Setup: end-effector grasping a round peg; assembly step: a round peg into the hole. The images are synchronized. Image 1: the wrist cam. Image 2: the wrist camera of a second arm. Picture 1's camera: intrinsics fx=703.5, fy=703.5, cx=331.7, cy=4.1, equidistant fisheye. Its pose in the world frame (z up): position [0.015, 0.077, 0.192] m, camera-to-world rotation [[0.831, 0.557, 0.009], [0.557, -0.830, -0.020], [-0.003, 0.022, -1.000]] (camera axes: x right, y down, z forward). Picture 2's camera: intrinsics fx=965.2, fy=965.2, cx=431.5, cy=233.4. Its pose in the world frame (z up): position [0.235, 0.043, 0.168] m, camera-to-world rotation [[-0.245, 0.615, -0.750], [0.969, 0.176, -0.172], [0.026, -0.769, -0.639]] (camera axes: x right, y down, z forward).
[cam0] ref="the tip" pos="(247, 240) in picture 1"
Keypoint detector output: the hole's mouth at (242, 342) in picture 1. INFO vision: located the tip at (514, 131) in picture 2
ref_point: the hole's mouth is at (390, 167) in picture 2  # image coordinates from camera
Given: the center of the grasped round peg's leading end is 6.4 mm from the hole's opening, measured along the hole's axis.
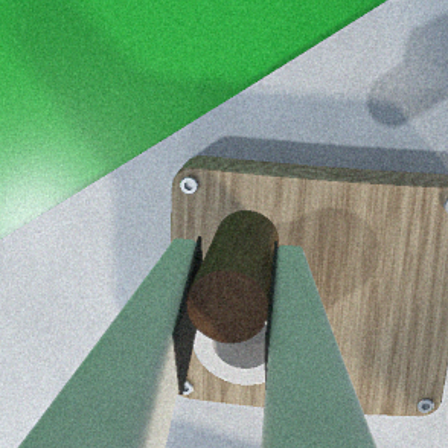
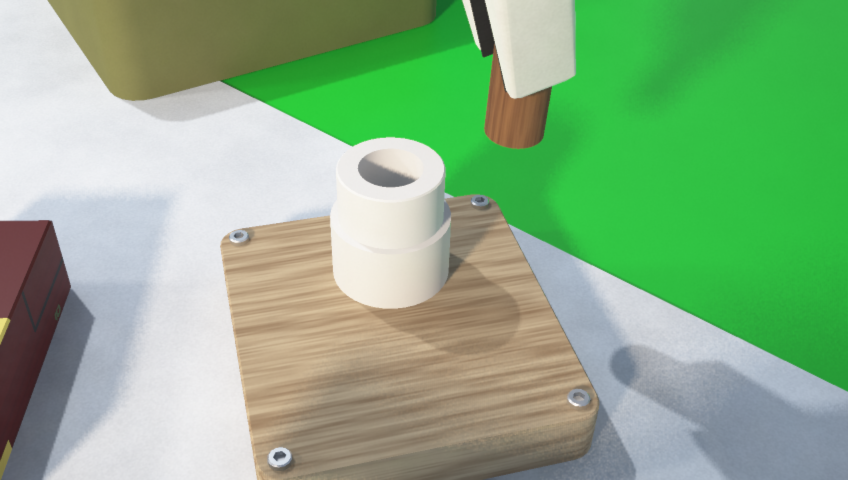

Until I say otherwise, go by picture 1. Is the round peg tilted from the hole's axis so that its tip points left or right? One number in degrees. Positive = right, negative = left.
-1
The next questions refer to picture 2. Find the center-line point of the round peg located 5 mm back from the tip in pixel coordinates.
(516, 114)
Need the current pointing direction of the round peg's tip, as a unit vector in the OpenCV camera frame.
[-0.06, 0.76, 0.65]
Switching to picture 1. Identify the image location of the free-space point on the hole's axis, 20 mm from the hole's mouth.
(232, 381)
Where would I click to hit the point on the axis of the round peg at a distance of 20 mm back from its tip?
(238, 269)
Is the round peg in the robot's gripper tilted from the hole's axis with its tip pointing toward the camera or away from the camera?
away
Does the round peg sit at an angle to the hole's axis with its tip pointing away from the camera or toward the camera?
away
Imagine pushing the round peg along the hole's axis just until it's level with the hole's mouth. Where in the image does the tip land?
(250, 231)
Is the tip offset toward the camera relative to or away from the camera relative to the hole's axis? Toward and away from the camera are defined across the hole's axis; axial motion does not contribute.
toward
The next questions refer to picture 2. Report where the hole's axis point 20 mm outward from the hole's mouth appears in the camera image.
(390, 98)
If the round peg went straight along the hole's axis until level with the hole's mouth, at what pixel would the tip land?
(512, 152)
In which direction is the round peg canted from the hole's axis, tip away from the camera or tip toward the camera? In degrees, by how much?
1 deg away
